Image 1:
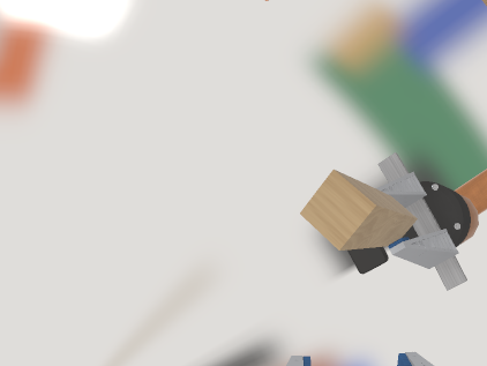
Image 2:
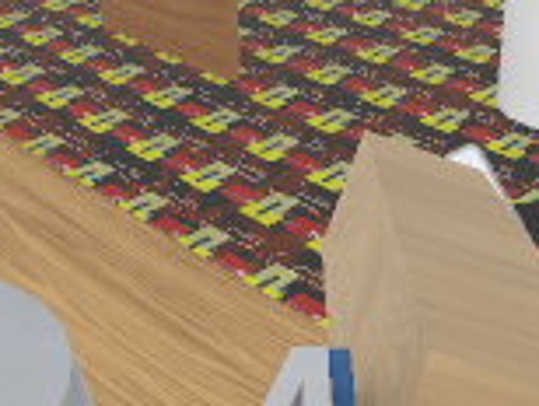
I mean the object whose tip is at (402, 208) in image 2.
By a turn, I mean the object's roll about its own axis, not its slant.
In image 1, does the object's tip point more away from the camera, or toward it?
toward
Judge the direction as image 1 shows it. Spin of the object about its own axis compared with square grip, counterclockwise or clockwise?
counterclockwise
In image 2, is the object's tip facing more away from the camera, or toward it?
away
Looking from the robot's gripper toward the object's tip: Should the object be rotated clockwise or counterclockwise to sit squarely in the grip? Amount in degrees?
counterclockwise, 20°
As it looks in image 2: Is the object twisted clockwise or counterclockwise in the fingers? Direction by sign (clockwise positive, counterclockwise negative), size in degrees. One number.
+20
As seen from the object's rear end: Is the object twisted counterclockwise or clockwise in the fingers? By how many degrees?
clockwise, 20°
